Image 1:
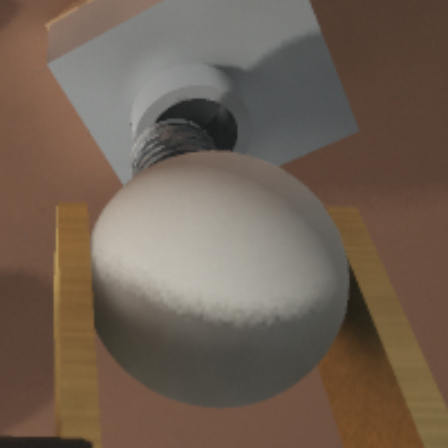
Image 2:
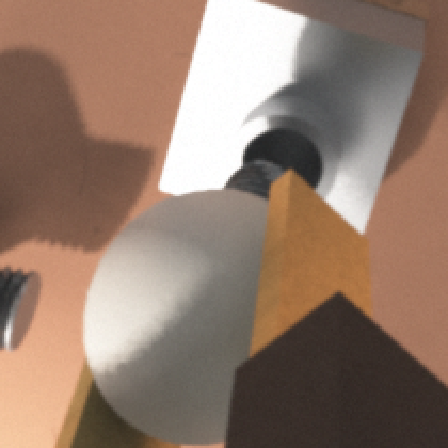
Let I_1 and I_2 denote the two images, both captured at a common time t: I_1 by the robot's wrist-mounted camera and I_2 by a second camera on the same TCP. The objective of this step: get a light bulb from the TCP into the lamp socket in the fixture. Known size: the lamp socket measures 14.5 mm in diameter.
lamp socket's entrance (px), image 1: [193, 137]
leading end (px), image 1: [171, 156]
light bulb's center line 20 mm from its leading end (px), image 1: [193, 224]
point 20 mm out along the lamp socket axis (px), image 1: [212, 208]
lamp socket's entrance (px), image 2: [281, 166]
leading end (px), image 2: [262, 197]
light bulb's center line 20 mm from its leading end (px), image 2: [231, 261]
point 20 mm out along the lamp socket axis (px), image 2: [259, 232]
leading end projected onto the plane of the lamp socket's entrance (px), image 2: [267, 182]
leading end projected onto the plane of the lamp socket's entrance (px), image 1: [167, 140]
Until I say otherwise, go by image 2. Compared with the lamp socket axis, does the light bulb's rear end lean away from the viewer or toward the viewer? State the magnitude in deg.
3° toward
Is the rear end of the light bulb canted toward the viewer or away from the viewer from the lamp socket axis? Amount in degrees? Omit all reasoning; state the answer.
3° toward
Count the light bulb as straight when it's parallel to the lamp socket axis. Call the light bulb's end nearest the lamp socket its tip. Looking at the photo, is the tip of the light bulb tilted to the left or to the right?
To the right.
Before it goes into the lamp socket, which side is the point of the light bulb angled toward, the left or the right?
It's angled toward the right.
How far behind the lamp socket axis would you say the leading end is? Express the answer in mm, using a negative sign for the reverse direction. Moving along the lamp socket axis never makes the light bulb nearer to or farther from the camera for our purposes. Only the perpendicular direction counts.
+3.9
